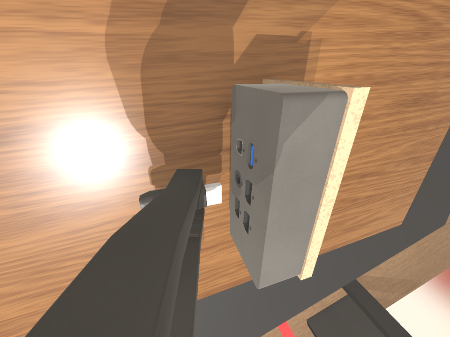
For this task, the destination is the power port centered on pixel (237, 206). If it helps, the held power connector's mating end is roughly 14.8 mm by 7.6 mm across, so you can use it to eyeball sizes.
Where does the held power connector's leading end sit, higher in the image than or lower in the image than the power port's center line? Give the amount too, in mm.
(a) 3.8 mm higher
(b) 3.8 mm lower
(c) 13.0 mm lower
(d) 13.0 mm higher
d
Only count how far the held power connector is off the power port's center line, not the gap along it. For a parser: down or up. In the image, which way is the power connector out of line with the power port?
up
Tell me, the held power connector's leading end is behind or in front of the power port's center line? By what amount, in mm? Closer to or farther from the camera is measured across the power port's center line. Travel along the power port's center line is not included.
Can't tell exactly from this view: somewhere between 0.0 mm and 10.0 mm behind. I'd look again from closer, or from another side.
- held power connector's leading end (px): (220, 191)
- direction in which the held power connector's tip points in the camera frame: [0.95, -0.15, 0.28]
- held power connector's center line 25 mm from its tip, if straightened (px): (185, 197)
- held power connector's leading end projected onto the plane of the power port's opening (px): (232, 189)
